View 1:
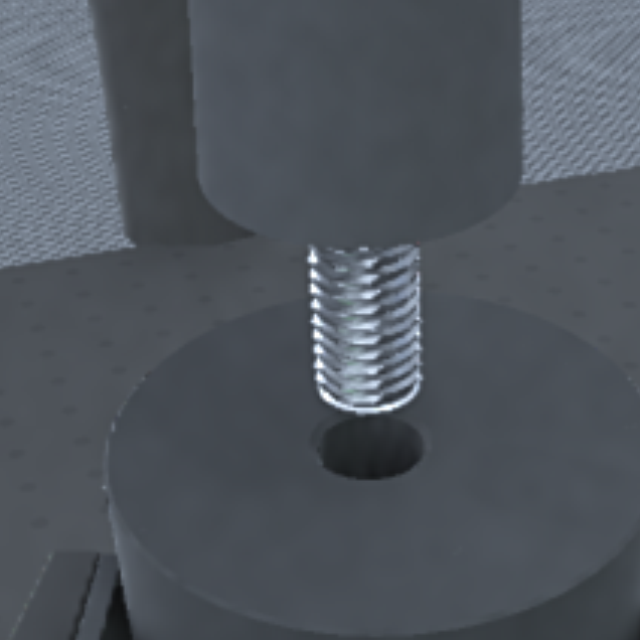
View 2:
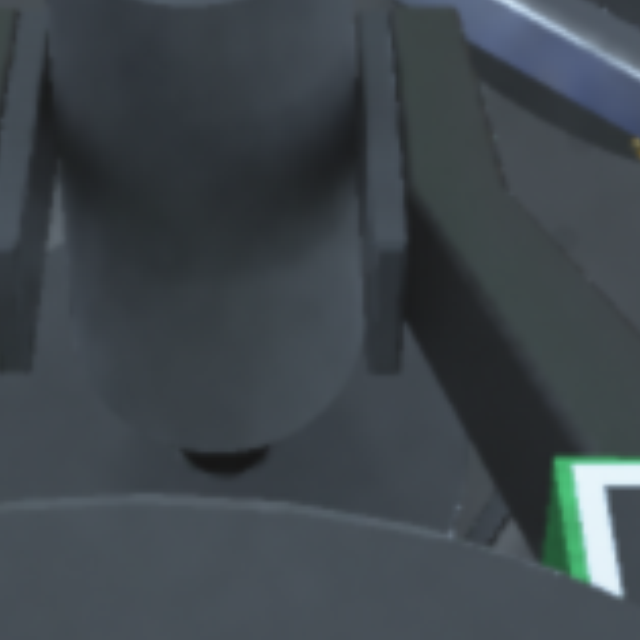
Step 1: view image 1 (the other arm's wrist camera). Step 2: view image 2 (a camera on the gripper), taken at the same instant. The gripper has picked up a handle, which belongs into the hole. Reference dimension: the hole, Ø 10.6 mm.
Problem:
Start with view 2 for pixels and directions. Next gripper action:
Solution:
It's lined up and straight, so push it straight in.
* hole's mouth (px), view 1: (370, 441)
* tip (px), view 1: (369, 386)
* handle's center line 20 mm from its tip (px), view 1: (362, 197)
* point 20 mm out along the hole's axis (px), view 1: (364, 263)
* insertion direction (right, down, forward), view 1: [0.00, 0.74, 0.67]
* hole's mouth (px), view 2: (224, 425)
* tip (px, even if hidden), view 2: (223, 401)
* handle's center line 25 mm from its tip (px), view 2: (217, 303)
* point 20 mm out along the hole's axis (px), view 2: (220, 352)
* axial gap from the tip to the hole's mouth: 6.6 mm
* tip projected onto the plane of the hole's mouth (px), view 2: (224, 424)
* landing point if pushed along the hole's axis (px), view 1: (371, 441)
